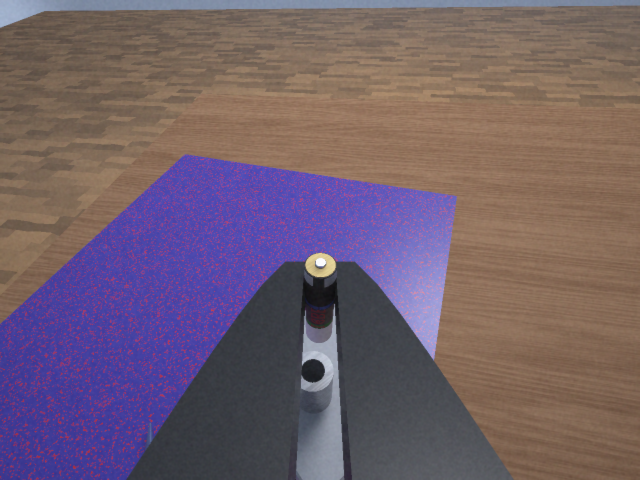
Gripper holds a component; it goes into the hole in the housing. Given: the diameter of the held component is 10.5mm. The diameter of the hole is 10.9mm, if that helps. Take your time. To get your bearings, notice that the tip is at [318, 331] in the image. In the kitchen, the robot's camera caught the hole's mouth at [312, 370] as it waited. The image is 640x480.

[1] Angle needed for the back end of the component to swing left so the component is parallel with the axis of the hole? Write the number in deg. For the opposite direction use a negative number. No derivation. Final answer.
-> 0.8
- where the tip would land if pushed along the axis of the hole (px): [319, 360]

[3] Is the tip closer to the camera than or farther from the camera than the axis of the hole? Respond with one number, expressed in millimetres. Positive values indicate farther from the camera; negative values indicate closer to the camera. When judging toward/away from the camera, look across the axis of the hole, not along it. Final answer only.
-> 4.5

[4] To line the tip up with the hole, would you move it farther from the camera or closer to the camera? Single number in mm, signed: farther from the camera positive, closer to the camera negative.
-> -4.5

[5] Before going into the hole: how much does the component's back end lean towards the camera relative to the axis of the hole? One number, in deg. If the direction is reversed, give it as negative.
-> 0.7
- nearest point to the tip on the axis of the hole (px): [311, 341]

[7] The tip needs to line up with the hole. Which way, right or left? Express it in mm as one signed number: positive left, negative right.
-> 2.9

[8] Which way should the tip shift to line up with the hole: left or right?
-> left
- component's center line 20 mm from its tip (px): [319, 305]
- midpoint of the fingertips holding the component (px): [320, 279]
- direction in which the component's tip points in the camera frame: [-0.01, 0.66, 0.75]
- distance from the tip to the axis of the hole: 5.3 mm
